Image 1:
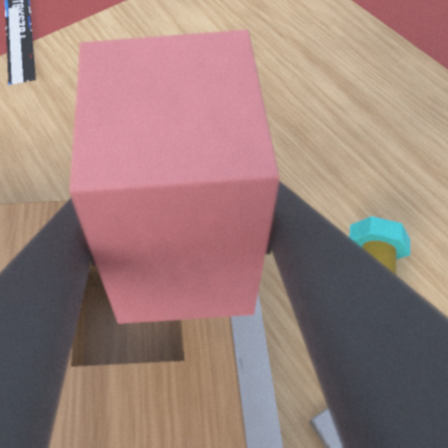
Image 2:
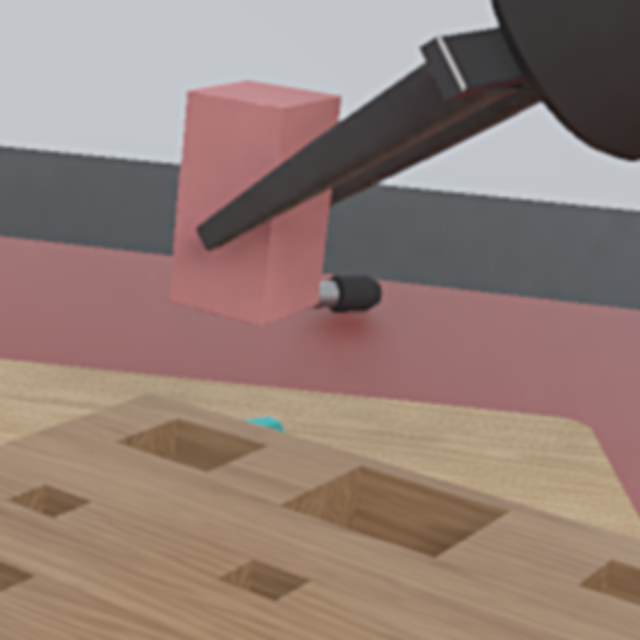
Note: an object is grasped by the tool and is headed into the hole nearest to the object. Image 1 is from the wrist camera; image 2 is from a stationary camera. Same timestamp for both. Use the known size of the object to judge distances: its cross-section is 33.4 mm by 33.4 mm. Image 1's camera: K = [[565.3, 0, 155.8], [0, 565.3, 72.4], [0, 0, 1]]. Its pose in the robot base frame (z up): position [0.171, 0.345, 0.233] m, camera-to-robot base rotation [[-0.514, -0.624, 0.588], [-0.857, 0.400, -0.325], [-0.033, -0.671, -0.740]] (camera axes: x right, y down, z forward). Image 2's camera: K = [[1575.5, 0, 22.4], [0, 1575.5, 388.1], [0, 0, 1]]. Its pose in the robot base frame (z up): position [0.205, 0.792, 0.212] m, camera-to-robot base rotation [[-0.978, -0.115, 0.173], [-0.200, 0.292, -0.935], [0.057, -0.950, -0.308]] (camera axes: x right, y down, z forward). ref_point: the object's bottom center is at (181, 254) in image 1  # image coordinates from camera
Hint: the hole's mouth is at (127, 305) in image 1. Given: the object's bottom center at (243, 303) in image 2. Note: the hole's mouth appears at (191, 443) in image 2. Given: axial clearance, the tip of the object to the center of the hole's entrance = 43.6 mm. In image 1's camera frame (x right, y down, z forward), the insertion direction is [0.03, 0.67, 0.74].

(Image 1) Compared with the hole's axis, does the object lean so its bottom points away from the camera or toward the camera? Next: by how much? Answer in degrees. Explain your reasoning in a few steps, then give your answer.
If it were straight, the object would be seen about 24° from end-on
It's seen about 23° from end-on
Its rear end leans 24 - 23 = 1° toward the camera, so its bottom points away from the camera
So: Away, 1°
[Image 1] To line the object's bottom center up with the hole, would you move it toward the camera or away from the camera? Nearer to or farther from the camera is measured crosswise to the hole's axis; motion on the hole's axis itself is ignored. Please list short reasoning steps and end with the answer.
Image 1: bottom at (181, 254), hole at (127, 305)
Image 2: bottom at (243, 303), hole at (191, 443)
Let g be the gap along the axis, d the offset away from image 1's camera, and s the offset to the right in image 1
s ≈ 17.1 mm
In image 1 it looks 9.3 mm out along the axis: 0.35 g + 0.93 d - 0.12 s = 9.3
In image 2 it looks 45.4 mm out along the axis: 0.94 g + 0.16 d + 0.29 s = 45.4
Solving: g = 43.7 mm, d = -4.3 mm
So: Away
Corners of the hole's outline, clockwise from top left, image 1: (77, 257), (177, 252), (184, 361), (70, 366)
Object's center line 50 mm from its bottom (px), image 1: (172, 149)
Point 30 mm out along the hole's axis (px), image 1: (120, 267)
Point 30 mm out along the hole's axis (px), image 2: (200, 352)
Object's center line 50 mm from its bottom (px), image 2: (259, 144)
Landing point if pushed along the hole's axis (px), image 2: (230, 434)
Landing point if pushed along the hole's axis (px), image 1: (181, 312)
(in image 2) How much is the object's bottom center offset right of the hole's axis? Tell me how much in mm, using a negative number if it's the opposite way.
11.8
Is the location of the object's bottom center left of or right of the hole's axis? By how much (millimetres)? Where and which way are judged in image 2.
Right, 11.8 mm
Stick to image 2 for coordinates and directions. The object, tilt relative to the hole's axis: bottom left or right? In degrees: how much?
0°
